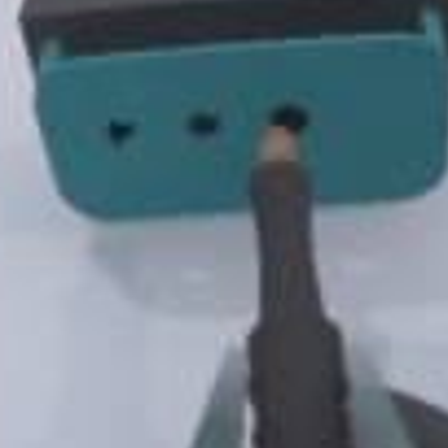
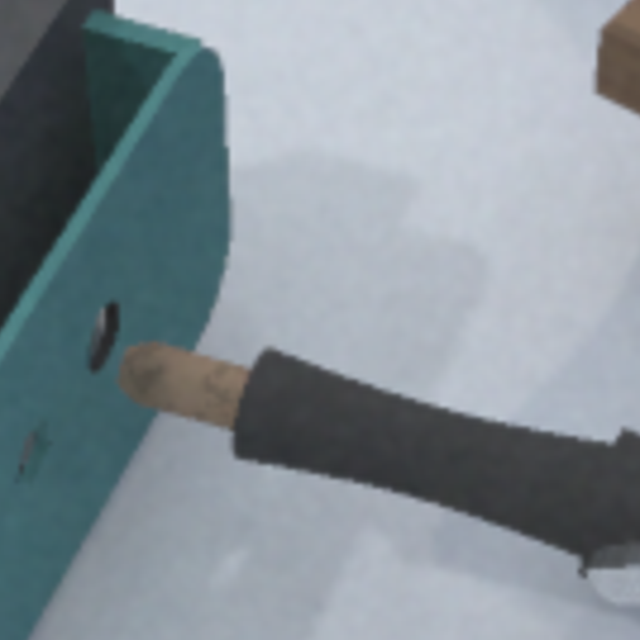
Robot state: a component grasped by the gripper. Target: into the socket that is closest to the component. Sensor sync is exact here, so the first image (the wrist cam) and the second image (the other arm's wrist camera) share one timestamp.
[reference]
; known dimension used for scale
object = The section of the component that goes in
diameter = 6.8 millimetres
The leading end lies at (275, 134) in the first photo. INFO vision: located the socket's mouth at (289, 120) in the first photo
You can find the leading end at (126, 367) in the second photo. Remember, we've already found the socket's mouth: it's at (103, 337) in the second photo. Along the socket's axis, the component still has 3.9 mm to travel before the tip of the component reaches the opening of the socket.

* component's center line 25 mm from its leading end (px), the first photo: (283, 223)
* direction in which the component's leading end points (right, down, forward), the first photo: [-0.06, -0.76, 0.64]
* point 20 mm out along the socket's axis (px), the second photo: (279, 390)
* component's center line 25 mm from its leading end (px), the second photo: (351, 431)
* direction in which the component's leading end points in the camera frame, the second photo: [-0.93, -0.28, 0.22]
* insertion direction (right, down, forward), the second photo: [-0.92, -0.30, 0.24]
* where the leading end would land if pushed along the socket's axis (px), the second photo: (92, 356)
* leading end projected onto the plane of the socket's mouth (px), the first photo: (274, 121)
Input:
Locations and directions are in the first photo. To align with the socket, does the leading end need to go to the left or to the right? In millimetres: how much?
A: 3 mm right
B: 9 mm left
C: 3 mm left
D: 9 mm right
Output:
A
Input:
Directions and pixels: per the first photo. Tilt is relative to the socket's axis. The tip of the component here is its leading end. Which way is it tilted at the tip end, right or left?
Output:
left
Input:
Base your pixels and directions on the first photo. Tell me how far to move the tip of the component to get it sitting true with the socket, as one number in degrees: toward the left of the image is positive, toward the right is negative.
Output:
-2°
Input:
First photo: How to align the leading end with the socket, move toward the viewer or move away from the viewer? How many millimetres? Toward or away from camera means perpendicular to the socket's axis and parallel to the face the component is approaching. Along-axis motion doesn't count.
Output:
0 mm
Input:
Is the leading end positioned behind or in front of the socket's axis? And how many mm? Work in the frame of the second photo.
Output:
2 mm in front
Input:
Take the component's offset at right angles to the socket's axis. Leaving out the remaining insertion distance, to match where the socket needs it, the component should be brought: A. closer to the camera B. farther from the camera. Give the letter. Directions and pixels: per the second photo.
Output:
B
